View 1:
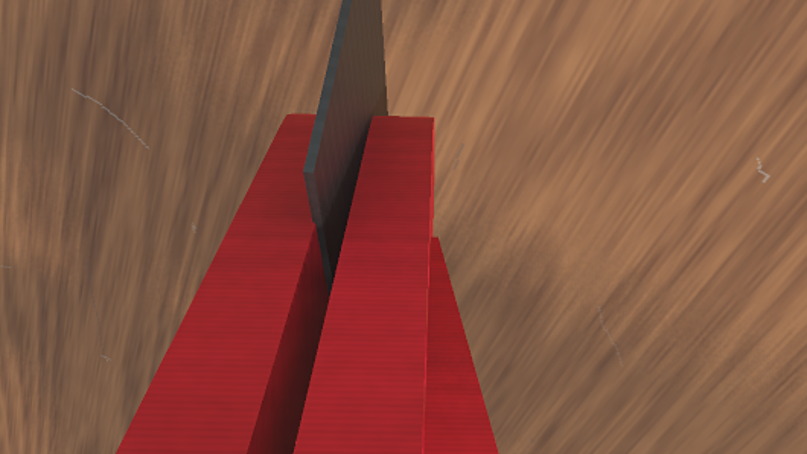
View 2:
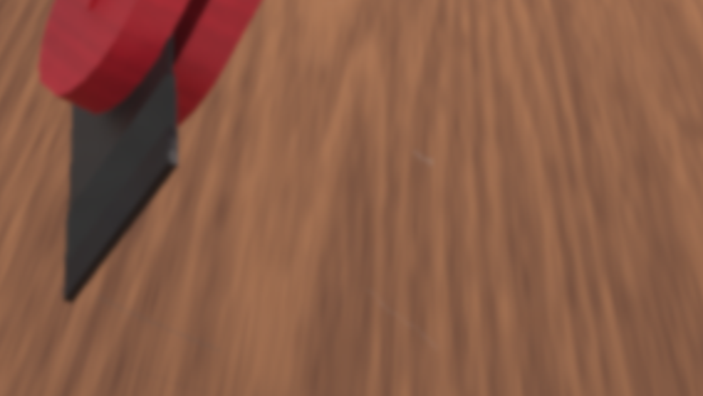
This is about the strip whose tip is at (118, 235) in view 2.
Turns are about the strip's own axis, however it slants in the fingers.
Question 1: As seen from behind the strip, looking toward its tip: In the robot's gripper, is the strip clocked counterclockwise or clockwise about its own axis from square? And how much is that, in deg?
Clockwise, 5 degrees
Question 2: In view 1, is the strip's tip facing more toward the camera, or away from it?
Away
